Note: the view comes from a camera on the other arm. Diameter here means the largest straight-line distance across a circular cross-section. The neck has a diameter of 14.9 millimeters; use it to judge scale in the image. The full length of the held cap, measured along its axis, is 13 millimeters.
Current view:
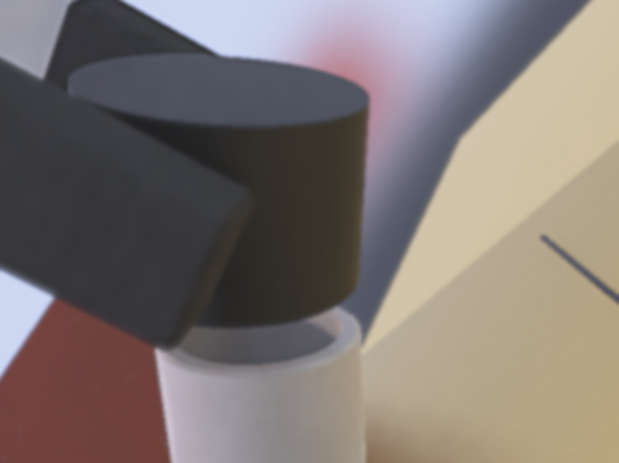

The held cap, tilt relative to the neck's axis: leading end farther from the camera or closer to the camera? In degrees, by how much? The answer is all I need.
3° farther
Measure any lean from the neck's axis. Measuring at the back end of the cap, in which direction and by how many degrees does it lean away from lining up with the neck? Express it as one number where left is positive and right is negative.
-5°
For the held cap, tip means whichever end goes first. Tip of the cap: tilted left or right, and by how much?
Left by 5°
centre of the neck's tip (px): (259, 330)
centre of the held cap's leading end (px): (226, 273)
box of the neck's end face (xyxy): [155, 294, 360, 373]
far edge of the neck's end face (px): (254, 295)
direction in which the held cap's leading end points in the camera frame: [-0.09, 0.85, 0.52]
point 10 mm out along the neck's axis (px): (246, 194)
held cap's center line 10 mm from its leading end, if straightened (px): (211, 128)
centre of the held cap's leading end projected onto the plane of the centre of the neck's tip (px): (232, 330)
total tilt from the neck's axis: 6°
